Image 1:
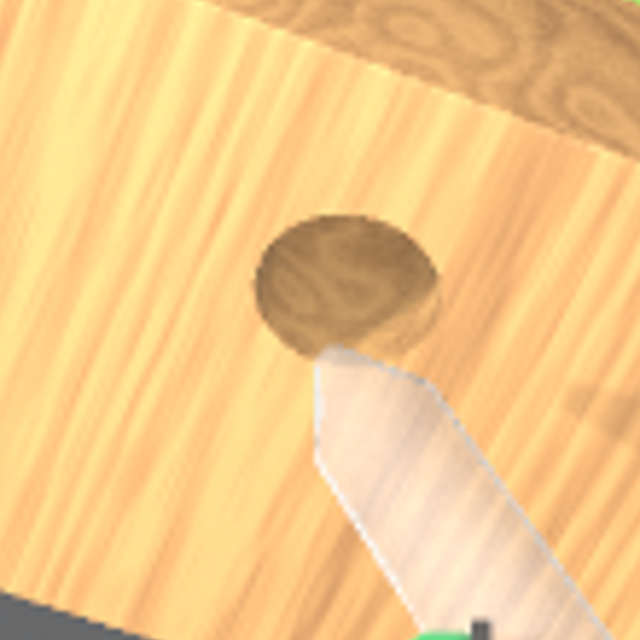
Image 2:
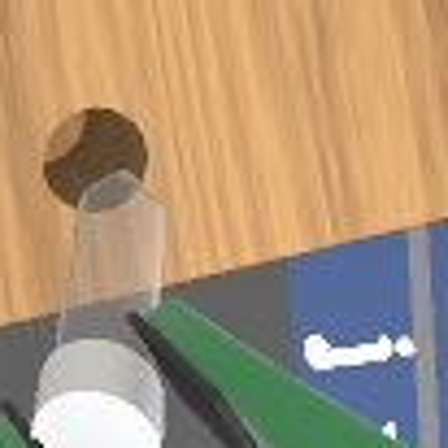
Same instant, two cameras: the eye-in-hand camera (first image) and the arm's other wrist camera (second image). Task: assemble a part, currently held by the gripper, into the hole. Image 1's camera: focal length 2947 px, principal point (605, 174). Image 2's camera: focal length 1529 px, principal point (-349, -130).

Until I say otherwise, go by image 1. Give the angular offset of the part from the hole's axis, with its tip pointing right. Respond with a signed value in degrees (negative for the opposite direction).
-27
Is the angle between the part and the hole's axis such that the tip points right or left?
Left
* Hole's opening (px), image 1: (347, 292)
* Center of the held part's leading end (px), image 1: (331, 360)
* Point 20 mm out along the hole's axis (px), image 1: (319, 474)
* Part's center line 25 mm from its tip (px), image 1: (489, 595)
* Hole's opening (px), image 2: (95, 160)
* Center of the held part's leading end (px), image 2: (124, 178)
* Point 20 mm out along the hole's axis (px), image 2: (164, 213)
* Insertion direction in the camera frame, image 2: [-0.08, -0.10, 0.99]
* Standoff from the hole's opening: 0.8 cm
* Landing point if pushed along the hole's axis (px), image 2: (98, 159)
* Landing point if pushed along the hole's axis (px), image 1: (342, 290)
